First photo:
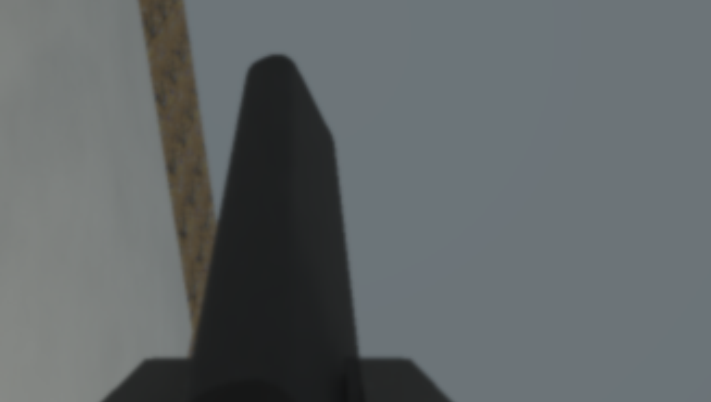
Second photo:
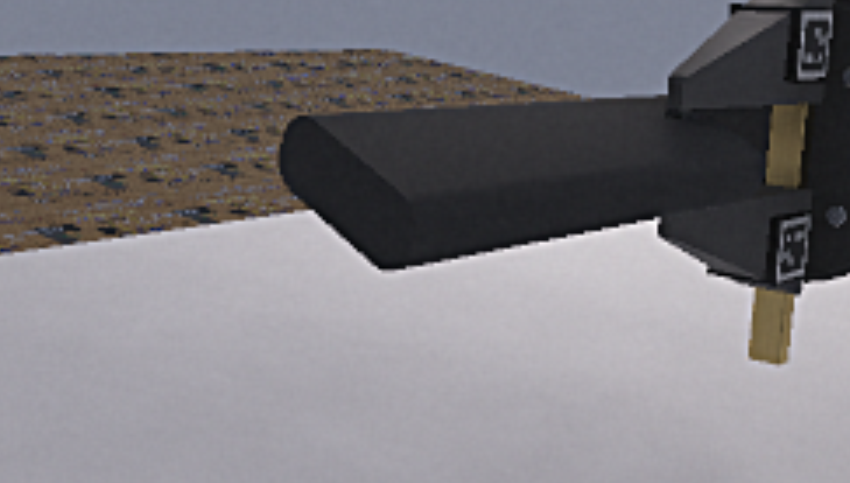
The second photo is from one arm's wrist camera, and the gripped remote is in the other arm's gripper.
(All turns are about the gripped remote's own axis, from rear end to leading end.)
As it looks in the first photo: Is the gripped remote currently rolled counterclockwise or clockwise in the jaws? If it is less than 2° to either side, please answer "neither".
counterclockwise
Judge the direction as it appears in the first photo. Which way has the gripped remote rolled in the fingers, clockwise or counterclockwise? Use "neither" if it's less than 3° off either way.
counterclockwise
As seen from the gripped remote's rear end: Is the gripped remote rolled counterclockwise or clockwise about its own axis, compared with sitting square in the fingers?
counterclockwise
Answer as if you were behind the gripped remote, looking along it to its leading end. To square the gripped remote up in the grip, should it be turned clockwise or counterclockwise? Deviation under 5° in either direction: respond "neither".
clockwise
